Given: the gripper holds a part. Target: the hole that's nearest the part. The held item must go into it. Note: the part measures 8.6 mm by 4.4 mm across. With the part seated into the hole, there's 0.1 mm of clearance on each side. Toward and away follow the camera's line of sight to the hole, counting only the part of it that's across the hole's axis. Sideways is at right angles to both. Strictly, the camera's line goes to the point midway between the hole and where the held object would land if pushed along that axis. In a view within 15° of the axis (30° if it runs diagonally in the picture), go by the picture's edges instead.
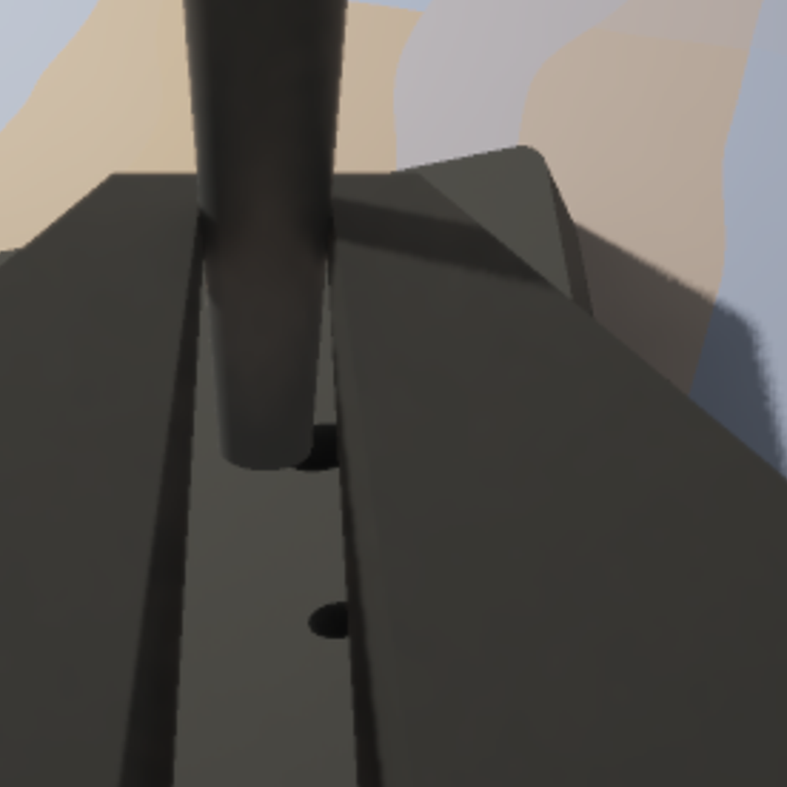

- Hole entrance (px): [321, 447]
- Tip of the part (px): [265, 447]
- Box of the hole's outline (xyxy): [279, 423, 363, 471]
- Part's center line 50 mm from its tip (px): [265, 190]
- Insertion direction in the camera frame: [0.32, 0.40, 0.86]
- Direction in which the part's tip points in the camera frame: [0.00, 0.56, 0.83]
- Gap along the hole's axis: 1.20 cm
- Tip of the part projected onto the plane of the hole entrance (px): [303, 467]
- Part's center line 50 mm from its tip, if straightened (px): [10, 319]
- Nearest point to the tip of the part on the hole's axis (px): [284, 426]
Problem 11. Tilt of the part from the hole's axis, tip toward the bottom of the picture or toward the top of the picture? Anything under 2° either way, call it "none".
Down
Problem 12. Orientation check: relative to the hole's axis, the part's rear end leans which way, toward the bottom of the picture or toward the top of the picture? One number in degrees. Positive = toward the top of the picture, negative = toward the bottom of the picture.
17
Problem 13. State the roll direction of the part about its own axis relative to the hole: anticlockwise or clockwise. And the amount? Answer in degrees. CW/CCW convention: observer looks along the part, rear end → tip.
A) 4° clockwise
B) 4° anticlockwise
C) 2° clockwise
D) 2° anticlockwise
A
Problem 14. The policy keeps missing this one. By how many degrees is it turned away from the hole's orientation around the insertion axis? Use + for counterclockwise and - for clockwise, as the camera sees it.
-4°
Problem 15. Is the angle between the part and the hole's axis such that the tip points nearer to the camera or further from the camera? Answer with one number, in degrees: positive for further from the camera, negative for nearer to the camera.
12
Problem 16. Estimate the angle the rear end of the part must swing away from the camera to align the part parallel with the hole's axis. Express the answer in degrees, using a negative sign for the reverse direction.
12
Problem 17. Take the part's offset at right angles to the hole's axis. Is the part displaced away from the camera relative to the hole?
Yes
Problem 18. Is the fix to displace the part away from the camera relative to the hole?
No
